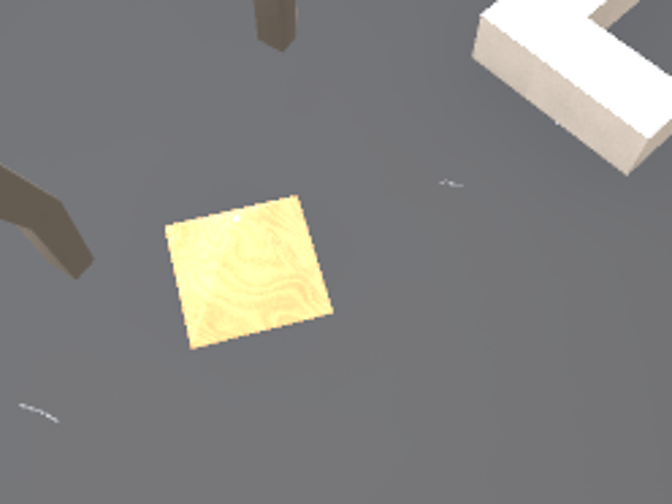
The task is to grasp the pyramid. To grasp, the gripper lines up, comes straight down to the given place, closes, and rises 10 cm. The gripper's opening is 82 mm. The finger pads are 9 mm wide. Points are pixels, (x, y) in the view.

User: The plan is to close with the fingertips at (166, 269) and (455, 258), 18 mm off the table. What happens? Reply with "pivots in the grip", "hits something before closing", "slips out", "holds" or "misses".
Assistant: slips out
